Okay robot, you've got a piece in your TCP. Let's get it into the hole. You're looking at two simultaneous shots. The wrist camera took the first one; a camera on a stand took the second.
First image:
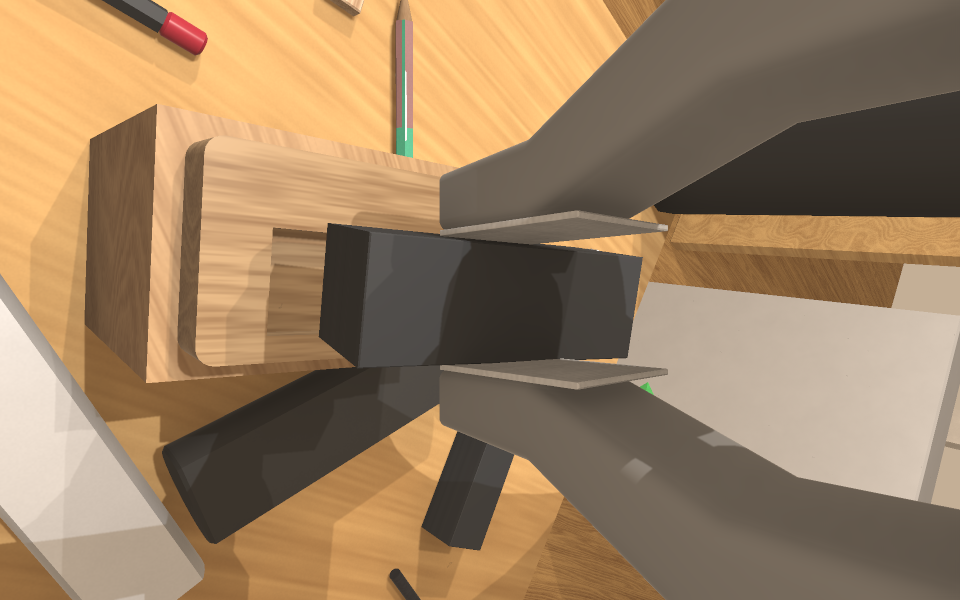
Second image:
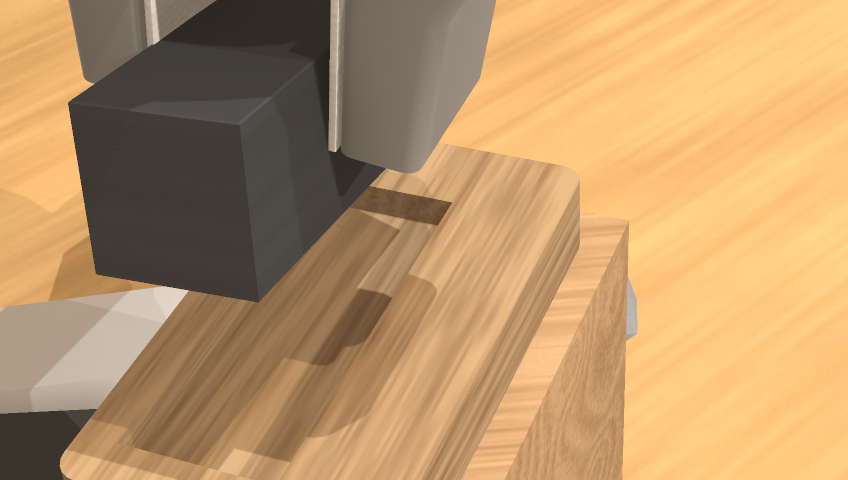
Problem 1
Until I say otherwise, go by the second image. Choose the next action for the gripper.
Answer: Tilt the piece's back end 2 deg left and 10 deg toward the camera, pivoting on its leading end. Move the piece 1 mm left and 2 mm away from the camera. Then guide it straight in.
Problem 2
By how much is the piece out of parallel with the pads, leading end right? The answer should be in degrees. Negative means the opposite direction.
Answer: 10
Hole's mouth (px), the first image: (392, 285)
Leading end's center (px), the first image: (460, 286)
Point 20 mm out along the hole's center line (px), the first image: (445, 295)
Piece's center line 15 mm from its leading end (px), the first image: (500, 299)
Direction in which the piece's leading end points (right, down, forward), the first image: [-0.52, -0.17, 0.84]
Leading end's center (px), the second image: (290, 180)
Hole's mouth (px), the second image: (298, 313)
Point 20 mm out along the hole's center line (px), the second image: (281, 195)
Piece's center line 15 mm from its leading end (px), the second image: (280, 68)
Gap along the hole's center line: 24 mm
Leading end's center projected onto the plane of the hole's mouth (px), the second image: (310, 321)
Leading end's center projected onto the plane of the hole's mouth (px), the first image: (396, 276)
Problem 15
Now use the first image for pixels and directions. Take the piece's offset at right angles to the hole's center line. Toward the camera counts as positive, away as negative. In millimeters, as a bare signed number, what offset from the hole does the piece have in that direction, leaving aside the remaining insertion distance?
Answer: -1
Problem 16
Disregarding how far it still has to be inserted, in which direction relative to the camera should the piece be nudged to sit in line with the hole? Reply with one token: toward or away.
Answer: toward
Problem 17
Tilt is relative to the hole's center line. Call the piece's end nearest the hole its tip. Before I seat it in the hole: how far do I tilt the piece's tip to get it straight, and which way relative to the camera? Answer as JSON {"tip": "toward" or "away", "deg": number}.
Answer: {"tip": "toward", "deg": 10}
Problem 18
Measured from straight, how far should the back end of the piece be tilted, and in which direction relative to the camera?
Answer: 10°, away from the camera
